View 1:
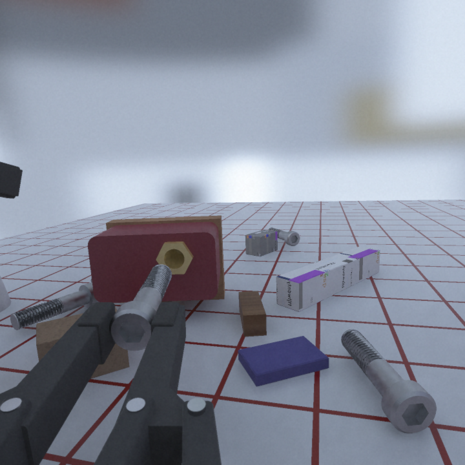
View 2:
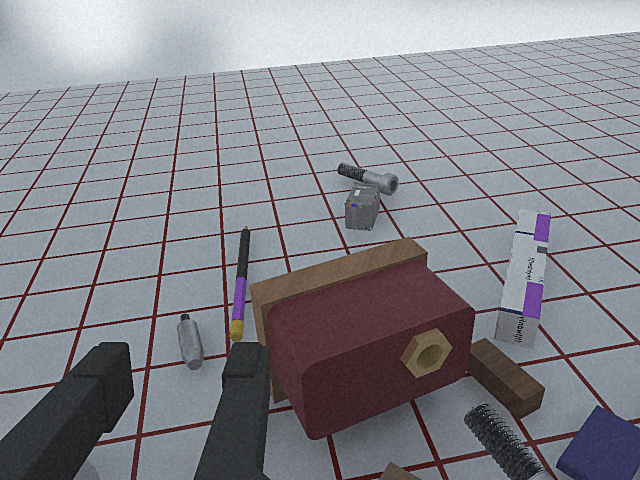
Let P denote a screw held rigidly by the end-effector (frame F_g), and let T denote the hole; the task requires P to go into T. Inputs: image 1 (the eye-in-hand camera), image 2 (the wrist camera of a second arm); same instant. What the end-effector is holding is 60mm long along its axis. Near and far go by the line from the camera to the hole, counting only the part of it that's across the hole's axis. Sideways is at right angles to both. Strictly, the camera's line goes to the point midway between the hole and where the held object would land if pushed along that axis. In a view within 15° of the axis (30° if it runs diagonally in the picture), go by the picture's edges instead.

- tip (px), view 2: (475, 412)
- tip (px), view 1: (161, 273)
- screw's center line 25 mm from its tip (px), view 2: (522, 468)
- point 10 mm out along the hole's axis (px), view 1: (171, 263)
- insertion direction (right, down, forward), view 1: [0.01, -0.20, 0.98]
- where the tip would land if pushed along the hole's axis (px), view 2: (427, 356)
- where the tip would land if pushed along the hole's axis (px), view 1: (172, 258)
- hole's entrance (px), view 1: (174, 259)
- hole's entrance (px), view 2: (429, 356)
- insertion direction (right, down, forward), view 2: [-0.41, -0.47, 0.78]
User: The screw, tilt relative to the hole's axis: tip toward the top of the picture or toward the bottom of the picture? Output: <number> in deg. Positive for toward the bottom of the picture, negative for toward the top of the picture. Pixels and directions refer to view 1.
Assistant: -4.2
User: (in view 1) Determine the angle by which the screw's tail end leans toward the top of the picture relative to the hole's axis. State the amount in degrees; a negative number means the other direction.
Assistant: -4.2
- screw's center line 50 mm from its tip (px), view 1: (138, 319)
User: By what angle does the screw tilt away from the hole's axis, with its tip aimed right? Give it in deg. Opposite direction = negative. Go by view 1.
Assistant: -0.6
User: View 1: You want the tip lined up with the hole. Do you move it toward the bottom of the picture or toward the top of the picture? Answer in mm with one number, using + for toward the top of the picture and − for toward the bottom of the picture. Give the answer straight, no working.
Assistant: -0.5
